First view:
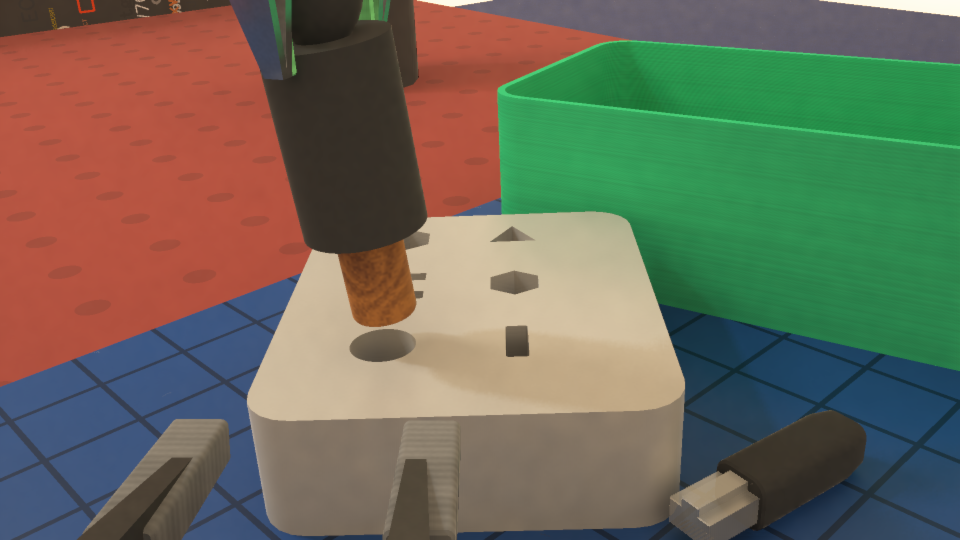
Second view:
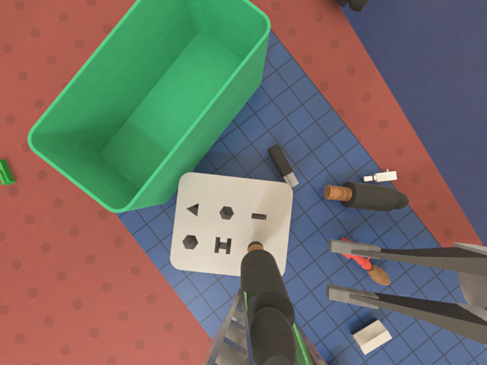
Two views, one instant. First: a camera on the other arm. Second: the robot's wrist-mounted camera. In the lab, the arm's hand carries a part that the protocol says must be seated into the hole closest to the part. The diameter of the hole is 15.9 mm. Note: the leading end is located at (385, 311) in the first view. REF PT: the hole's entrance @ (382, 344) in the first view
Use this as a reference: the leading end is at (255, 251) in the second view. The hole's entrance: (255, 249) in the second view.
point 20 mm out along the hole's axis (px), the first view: (375, 268)
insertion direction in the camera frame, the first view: [0.04, 0.91, 0.42]
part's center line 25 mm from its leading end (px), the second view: (258, 268)
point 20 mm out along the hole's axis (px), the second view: (257, 258)
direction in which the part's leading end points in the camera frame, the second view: [-0.03, -0.09, 1.00]
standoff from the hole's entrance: 8.8 mm
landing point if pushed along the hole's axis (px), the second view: (255, 247)
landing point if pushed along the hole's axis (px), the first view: (388, 343)

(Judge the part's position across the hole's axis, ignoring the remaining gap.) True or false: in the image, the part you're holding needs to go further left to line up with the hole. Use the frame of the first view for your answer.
True

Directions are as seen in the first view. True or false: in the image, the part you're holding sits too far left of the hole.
False

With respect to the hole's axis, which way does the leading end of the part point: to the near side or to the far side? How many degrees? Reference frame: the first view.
1° to the far side

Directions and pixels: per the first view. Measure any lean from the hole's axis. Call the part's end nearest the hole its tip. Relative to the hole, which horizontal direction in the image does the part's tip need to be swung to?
Left

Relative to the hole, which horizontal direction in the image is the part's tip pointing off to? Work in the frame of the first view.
Right

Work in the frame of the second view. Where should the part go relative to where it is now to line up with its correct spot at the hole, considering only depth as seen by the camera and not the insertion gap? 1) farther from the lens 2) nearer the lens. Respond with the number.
1

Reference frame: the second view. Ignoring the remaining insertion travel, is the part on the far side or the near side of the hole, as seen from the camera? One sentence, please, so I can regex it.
It is on the near side.
